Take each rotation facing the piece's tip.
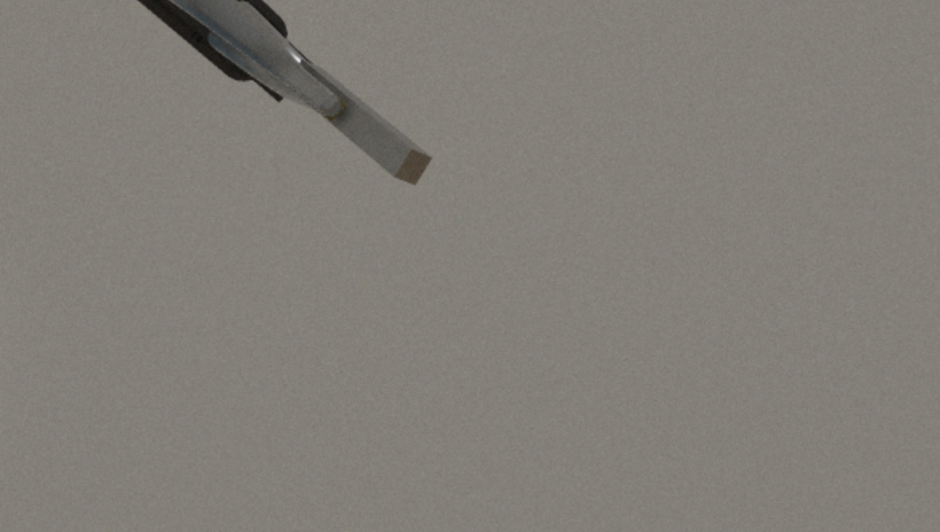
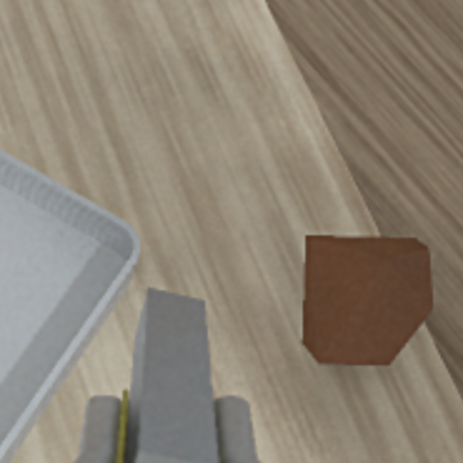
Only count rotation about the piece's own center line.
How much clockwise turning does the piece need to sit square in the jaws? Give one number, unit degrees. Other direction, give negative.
13
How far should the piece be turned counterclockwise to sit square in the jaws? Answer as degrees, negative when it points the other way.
-13
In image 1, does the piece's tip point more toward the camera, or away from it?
toward
